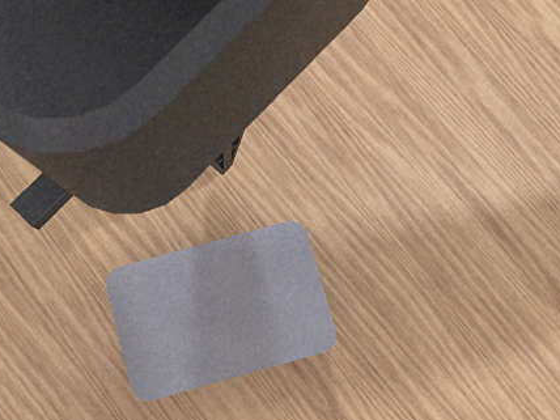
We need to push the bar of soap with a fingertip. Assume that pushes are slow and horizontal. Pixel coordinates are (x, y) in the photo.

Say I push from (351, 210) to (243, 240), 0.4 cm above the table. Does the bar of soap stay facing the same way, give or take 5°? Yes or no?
No

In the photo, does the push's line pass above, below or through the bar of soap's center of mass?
Above it

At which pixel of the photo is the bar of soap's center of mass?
(221, 309)

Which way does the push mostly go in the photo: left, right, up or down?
left
